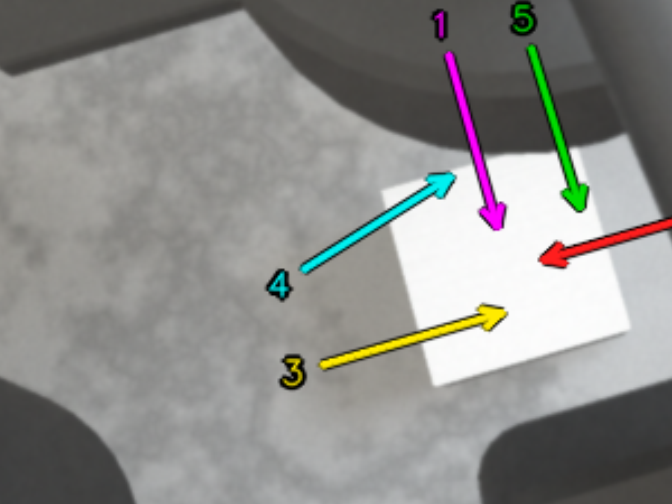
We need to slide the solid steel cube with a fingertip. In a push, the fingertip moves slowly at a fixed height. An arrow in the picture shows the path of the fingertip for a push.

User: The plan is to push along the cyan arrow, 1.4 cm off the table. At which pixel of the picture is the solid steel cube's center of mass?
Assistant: (508, 267)

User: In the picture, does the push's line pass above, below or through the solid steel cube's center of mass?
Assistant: Above it

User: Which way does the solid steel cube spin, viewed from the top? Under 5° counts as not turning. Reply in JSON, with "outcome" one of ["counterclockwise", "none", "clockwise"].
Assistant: {"outcome": "clockwise"}
